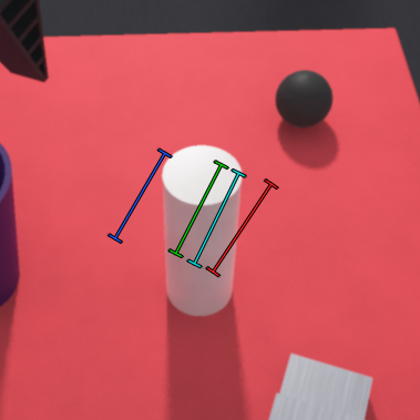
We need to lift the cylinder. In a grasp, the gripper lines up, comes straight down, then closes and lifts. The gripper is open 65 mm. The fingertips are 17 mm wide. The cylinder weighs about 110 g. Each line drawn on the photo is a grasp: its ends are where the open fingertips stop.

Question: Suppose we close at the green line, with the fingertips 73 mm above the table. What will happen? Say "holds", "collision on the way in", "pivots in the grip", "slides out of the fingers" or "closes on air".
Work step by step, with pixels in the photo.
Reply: Open fingertips: [175, 253] and [221, 164]
Way in: clear.
The fingers overlap it by 29 mm from their tips.
Width at the pads: 39 mm
Once gripped, the pads press on it head-on.
Weight: about 110 g
Center of mass: [200, 236], 2 mm horizontally from the middle of where it's gripped
The pads can hold that.
Answer: holds
